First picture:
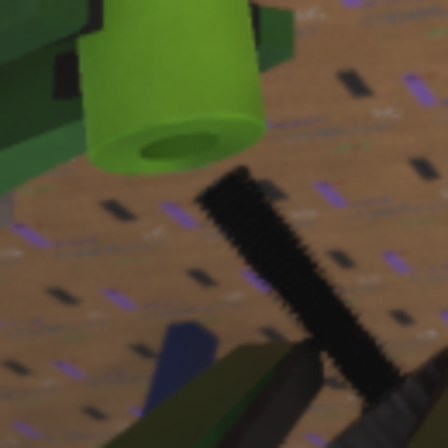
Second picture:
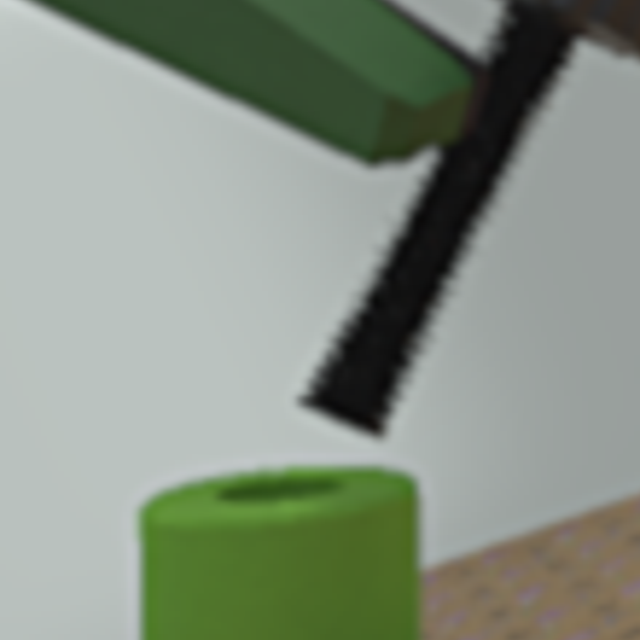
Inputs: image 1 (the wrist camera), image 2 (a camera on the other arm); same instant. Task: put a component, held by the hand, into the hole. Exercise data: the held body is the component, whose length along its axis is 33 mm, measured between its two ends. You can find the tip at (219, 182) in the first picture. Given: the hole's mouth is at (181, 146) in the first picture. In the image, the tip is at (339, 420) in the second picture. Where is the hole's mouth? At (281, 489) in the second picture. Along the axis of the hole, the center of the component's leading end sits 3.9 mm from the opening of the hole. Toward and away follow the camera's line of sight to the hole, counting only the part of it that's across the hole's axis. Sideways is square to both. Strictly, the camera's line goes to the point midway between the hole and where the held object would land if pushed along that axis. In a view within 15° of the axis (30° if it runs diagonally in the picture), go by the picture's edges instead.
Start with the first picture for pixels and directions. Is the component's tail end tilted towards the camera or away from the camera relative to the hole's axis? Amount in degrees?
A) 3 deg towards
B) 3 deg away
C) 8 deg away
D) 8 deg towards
C

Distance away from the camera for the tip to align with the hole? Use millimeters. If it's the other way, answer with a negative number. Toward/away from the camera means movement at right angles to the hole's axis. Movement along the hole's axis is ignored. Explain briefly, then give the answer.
The first picture: tip at (219, 182), hole at (181, 146)
The second picture: tip at (339, 420), hole at (281, 489)
Let g be the gap along the axis, d the offset away from the first picture's camera, and s the offset to the right in the first picture
s ≈ 2.9 mm
In the first picture it looks 4.2 mm out along the axis: 0.95 g + 0.32 d = 4.2
In the second picture it looks 3.7 mm out along the axis: 0.98 g - 0.17 d + 0.06 s = 3.7
Solving: g = 3.9 mm, d = 1.6 mm
=> -1.6

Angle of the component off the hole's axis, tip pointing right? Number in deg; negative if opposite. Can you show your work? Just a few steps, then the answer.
Tip at (219, 182)
20 mm back along its center line: (343, 338)
If it were straight, that would be at (246, 384)
The difference has a component of 104.2 px right
At about 11.55 px/mm, that's 104.2 / 11.55 = 9.0 mm
Its tail end leans asin(9.0 / 20) = 27° that way, so its tip points left
=> -27
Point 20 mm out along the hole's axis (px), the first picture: (206, 348)
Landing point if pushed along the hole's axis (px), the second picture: (340, 485)
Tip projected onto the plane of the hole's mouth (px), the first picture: (214, 145)

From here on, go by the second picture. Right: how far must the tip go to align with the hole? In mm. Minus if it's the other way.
-3.3

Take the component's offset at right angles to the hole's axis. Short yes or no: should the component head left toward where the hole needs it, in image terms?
Yes
